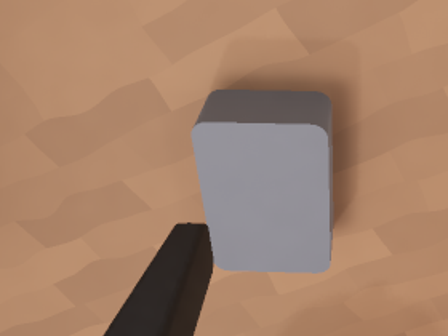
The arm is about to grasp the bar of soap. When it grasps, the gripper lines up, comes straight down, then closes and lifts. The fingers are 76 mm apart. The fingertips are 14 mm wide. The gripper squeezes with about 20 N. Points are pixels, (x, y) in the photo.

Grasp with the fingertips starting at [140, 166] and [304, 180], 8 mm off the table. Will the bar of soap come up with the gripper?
No
